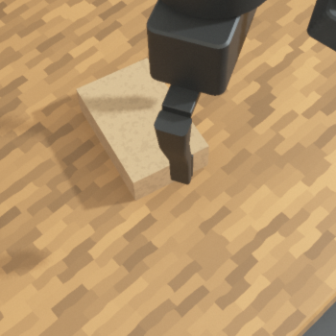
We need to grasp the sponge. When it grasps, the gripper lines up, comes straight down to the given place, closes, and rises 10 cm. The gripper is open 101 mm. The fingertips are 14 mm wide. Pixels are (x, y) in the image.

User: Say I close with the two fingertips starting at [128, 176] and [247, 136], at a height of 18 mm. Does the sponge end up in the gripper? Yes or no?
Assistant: No
